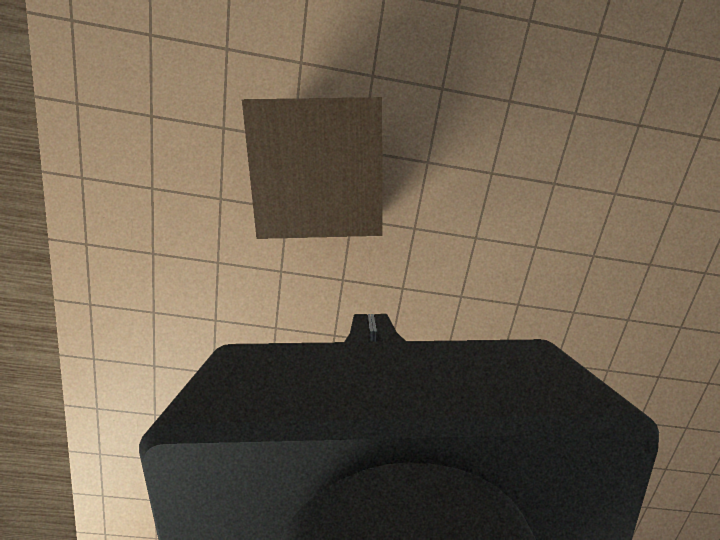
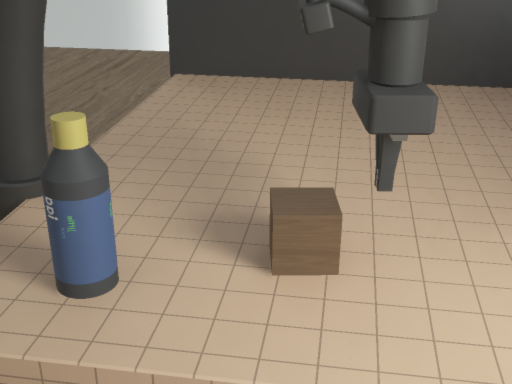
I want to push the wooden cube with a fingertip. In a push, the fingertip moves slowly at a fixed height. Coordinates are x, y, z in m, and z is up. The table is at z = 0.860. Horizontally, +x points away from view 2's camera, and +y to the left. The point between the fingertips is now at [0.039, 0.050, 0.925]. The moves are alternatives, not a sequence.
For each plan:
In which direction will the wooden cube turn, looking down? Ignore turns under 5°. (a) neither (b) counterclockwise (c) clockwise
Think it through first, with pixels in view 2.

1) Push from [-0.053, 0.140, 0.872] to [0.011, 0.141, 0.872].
Center of mass: [303, 230]
Path: [296, 283] to [290, 248]
Looking along the push, its line passes 0.012 m left of the center of mass.
Pushing on the left turns it clockwise.
Answer: c

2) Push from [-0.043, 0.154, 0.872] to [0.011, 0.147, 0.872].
Center of mass: [303, 230]
Path: [279, 277] to [285, 248]
Looking along the push, its line passes 0.017 m left of the center of mass.
Pushing on the left turns it clockwise.
Answer: c

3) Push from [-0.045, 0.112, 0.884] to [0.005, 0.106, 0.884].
Center of mass: [303, 230]
Path: [327, 267] to [327, 240]
Looking along the push, its line passes 0.024 m right of the center of mass.
Pushing on the right turns it counterclockwise.
Answer: b
